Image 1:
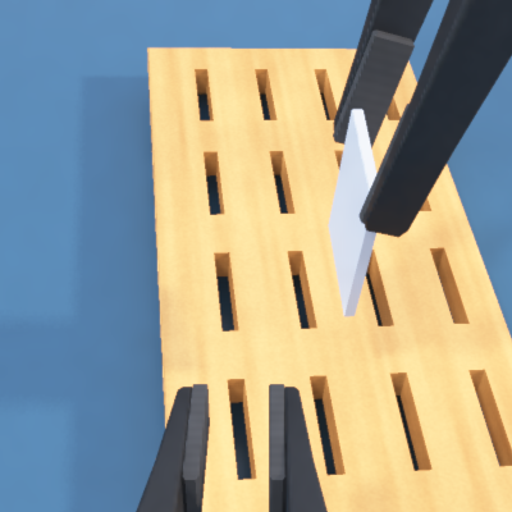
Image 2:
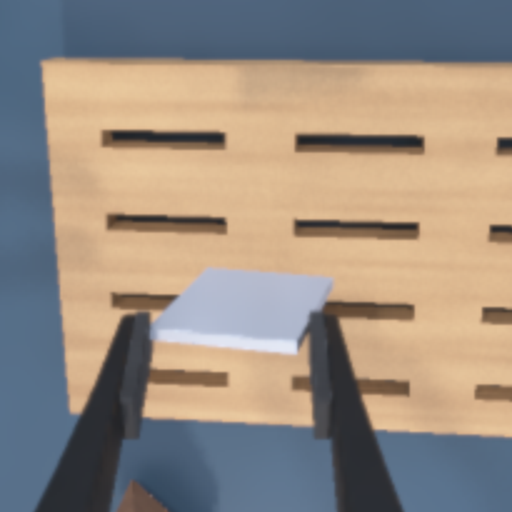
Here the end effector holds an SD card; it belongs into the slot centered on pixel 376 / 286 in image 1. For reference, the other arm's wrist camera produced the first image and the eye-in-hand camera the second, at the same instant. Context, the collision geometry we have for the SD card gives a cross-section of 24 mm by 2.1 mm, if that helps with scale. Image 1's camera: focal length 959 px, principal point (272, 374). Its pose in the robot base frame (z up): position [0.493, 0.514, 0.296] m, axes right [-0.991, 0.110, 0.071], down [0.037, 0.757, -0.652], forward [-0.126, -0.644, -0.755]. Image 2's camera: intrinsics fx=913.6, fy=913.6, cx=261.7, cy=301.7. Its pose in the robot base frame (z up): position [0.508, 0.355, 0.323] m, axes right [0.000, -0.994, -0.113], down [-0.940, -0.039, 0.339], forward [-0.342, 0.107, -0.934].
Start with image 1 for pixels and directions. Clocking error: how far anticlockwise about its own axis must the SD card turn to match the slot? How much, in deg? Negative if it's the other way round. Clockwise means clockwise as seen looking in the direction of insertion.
0
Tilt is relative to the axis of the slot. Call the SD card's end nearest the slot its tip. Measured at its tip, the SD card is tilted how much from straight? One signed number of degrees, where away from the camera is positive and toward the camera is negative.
+7°
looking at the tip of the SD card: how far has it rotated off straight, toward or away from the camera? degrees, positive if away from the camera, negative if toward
+7°
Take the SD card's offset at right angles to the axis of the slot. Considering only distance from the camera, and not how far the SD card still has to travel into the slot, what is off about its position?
It is too close to the camera
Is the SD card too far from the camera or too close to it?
Too close to the camera, by 19 mm.
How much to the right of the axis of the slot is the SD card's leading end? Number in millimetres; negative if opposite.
-8
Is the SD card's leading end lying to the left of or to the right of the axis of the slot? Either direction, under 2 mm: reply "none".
Left
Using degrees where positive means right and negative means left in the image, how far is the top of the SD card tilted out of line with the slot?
2°
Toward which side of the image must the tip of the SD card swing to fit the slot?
Right
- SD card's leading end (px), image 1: (340, 270)
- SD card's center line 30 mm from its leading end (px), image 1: (365, 163)
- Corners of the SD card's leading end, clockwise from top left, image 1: (328, 226), (337, 225), (354, 316), (344, 317)
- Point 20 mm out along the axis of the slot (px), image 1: (390, 220)
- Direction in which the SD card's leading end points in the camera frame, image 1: [-0.09, 0.55, 0.83]
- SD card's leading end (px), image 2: (269, 277)
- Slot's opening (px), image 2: (352, 310)
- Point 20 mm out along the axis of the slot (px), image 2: (350, 346)
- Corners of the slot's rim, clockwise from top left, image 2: (292, 299), (414, 304), (413, 320), (292, 316)
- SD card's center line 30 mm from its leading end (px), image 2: (224, 336)
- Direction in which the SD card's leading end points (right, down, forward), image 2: [0.25, -0.33, 0.91]
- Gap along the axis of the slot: 20 mm
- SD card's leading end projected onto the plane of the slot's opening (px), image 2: (280, 246)
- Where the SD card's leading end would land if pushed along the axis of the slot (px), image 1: (329, 336)
